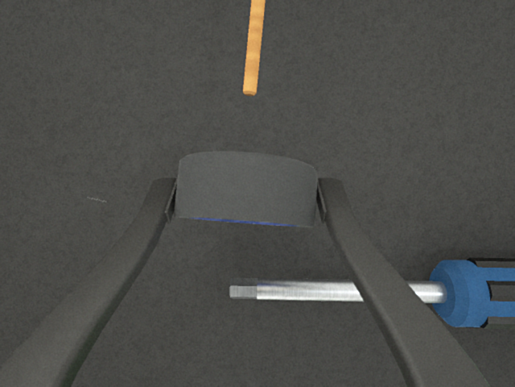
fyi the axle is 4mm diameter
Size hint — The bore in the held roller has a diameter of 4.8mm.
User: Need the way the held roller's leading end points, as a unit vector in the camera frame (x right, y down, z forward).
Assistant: [0.07, -0.99, 0.11]
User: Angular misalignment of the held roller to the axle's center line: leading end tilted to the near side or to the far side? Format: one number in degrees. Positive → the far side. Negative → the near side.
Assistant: 9
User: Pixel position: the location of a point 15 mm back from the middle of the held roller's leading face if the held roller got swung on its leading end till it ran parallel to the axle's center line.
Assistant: (244, 215)
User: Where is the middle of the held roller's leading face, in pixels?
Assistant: (248, 167)
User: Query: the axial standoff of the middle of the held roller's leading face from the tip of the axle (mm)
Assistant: 21 mm
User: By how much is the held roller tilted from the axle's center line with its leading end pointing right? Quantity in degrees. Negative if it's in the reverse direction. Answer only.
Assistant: -1
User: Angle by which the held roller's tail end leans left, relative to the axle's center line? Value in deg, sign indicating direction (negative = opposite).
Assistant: -1
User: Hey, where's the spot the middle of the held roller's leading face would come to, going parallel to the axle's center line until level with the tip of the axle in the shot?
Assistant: (255, 96)
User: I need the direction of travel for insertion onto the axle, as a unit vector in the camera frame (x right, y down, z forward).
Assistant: [0.10, -0.99, -0.04]
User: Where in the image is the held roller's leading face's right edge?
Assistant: (315, 172)
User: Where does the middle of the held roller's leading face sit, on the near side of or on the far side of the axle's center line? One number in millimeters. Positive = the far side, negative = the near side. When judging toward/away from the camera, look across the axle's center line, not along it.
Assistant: 1
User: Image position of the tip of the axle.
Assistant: (249, 95)
